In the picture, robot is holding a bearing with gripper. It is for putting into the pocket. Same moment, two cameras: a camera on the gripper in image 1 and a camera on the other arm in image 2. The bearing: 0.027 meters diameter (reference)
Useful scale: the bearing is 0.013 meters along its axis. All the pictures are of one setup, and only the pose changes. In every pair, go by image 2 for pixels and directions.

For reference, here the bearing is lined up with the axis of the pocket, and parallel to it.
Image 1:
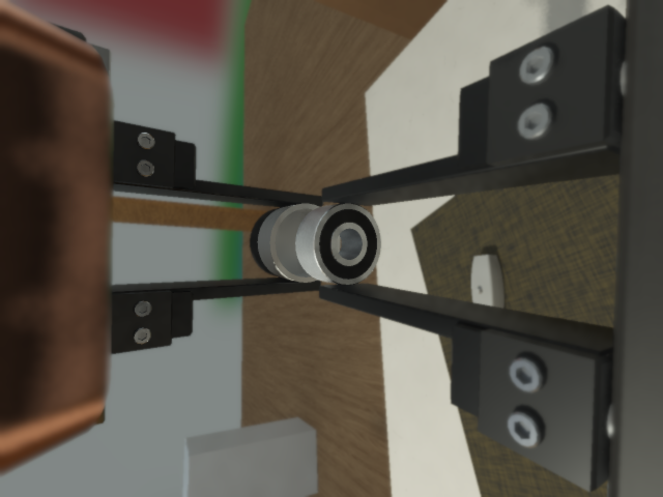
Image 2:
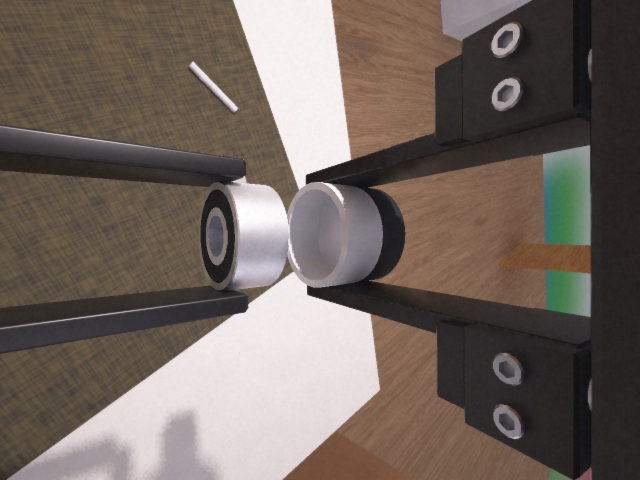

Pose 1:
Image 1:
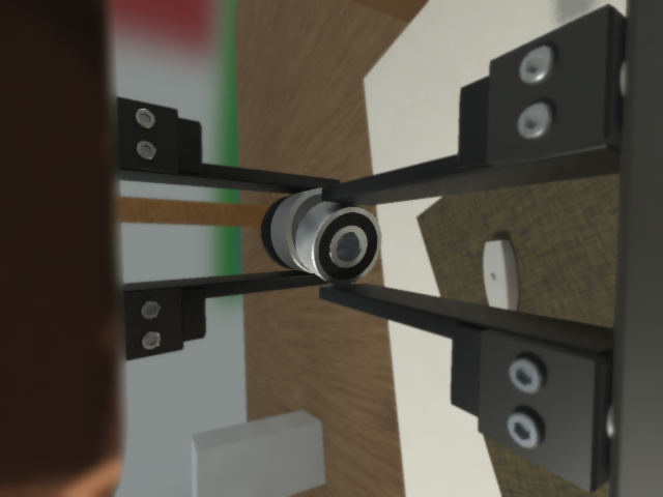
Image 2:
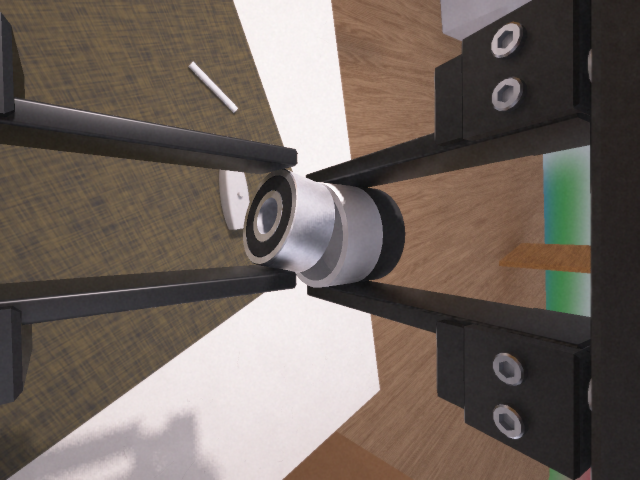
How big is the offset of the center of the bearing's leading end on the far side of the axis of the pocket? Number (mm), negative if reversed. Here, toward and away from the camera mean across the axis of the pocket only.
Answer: -0.1
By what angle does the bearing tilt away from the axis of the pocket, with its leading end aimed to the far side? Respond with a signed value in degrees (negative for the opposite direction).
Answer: 1
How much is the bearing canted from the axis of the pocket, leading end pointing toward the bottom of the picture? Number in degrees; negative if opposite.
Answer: 14
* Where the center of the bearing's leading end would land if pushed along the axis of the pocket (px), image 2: x=312, y=227

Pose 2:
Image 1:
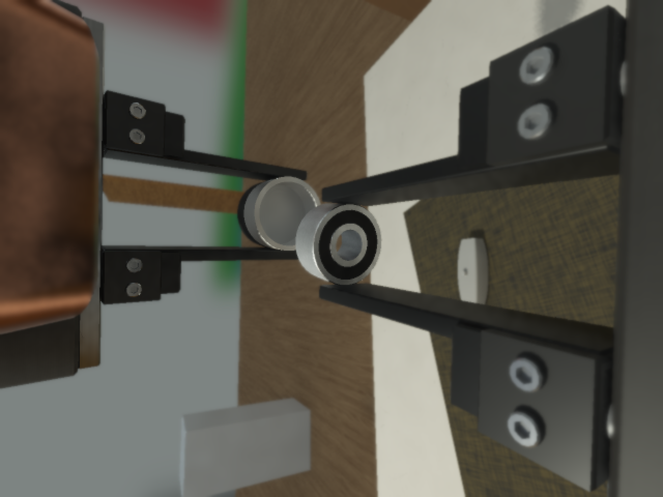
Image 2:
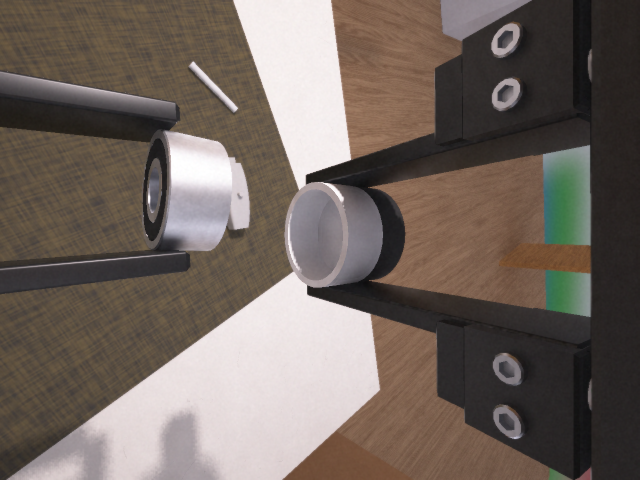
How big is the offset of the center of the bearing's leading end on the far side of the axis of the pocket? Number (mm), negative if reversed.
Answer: 2.6
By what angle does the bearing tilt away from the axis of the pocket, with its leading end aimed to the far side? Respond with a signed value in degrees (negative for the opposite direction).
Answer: 1
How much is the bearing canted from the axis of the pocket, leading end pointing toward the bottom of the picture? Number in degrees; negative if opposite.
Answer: 3
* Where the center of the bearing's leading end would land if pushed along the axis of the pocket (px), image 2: x=308, y=202

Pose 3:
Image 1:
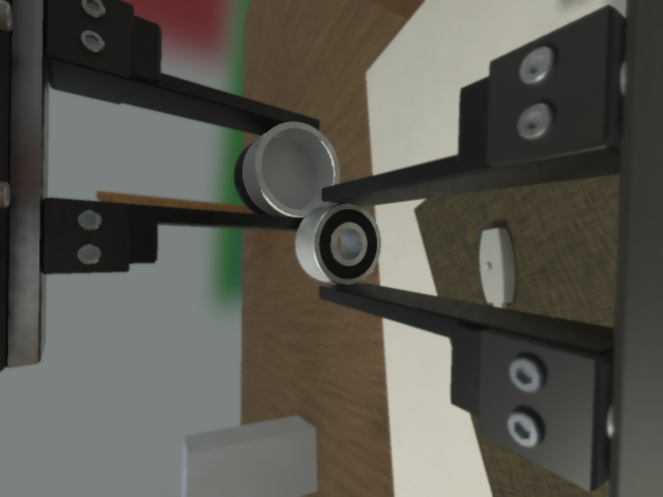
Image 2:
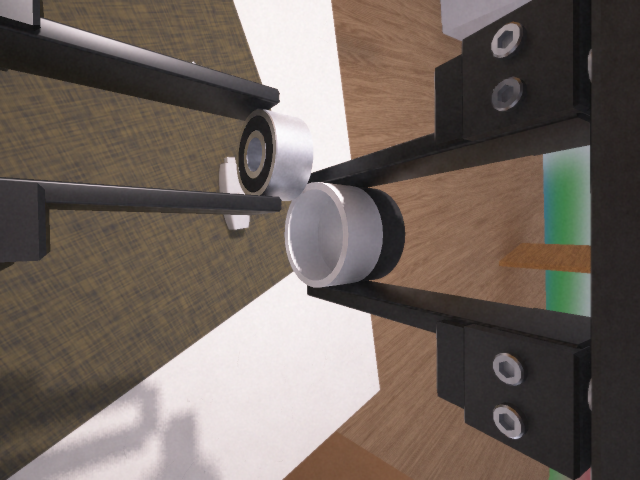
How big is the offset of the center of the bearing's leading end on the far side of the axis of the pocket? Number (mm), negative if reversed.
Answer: 15.6
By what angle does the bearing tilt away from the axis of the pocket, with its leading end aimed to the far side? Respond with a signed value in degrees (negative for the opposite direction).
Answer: 0
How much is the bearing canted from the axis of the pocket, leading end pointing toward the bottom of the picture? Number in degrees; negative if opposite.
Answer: 0
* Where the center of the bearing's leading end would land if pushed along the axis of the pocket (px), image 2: x=289, y=160
